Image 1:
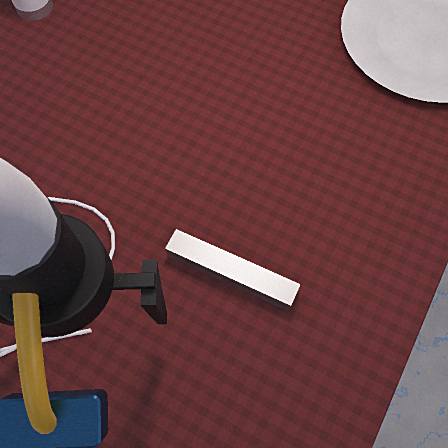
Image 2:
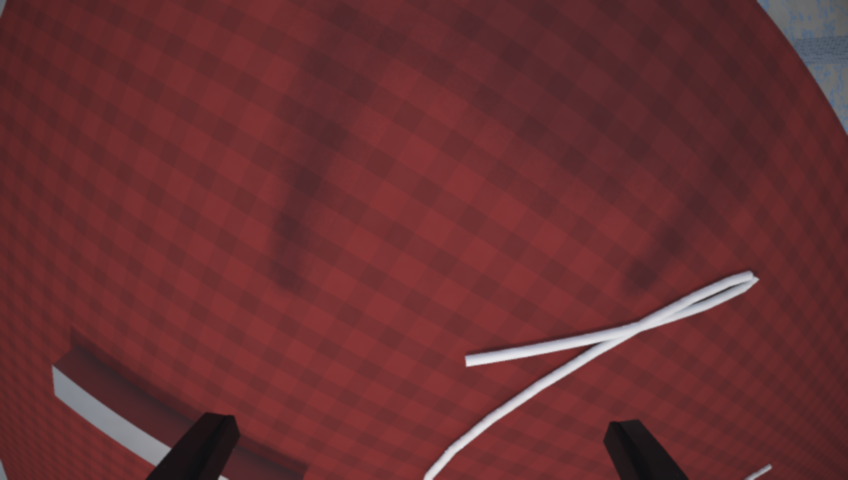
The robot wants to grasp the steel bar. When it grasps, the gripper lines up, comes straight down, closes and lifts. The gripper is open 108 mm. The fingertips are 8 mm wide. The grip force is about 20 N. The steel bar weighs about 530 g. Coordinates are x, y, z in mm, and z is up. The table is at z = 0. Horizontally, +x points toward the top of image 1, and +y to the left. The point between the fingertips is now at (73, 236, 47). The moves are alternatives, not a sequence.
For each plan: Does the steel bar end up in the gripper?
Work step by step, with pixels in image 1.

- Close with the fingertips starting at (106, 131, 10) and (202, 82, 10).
Open fingertips: (215, 297) and (262, 209)
Their height above the table: 10 mm
Way in: clear.
The fingers overlap it by 12 mm from their tips.
Width at the pads: 22 mm
Once gripped, the pads press on it head-on.
Weight: about 530 g
Center of mass: (231, 269), 2 mm horizontally from the middle of where it's gripped
The pads can hold that.
Answer: Yes

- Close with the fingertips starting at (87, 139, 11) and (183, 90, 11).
Open fingertips: (206, 316) and (255, 225)
Their height above the table: 11 mm
Way in: clear.
The fingers overlap it by 11 mm from their tips.
Width at the pads: 23 mm
Once gripped, the pads press on it head-on.
Weight: about 530 g
Center of mass: (231, 269), 1 mm horizontally from the middle of where it's gripped
The pads can hold that.
Answer: Yes

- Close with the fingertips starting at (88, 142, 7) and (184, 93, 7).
Open fingertips: (204, 317) and (252, 226)
Their height above the table: 7 mm
Way in: clear.
The fingers overlap it by 15 mm from their tips.
Width at the pads: 22 mm
Once gripped, the pads press on it head-on.
Weight: about 530 g
Center of mass: (231, 269), 3 mm horizontally from the middle of where it's gripped
The pads can hold that.
Answer: Yes

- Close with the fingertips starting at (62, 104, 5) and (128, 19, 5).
Open fingertips: (244, 344) and (327, 277)
Their height above the table: 5 mm
Way in: clear.
The fingers overlap it by 17 mm from their tips.
They meet a corner or a slope.
That's too steep for friction to hold.
Answer: No

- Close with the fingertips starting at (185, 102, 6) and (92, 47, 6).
Open fingertips: (244, 225) and (301, 312)
Their height above the table: 6 mm
Way in: clear.
The fingers overlap it by 15 mm from their tips.
They meet a corner or a slope.
That's too steep for friction to hold.
Answer: No

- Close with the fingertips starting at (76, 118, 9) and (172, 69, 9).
Open fingertips: (229, 328) and (276, 236)
Their height above the table: 9 mm
Way in: clear.
The fingers overlap it by 13 mm from their tips.
Width at the pads: 22 mm
Once gripped, the pads press on it head-on.
Weight: about 530 g
Center of mass: (231, 269), 24 mm horizontally from the middle of where it's gripped
The pads can hold that.
Answer: Yes
